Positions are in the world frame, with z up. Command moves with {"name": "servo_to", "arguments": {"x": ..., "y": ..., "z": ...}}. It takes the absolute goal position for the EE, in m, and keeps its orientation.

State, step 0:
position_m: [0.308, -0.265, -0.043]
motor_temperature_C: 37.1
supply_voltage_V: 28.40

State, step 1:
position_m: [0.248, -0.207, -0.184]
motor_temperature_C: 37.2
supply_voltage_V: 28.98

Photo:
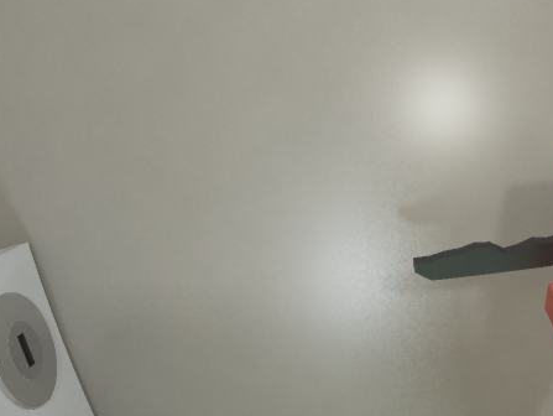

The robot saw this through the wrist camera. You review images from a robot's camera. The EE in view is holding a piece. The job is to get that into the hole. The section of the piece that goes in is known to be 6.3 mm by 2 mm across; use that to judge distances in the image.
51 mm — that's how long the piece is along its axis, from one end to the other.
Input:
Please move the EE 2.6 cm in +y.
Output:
{"name": "servo_to", "arguments": {"x": 0.248, "y": -0.181, "z": -0.184}}
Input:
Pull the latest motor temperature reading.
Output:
37.2 C
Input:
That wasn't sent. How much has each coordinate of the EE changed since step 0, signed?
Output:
[-0.060, 0.058, -0.141]
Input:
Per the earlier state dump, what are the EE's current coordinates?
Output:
[0.248, -0.207, -0.184]
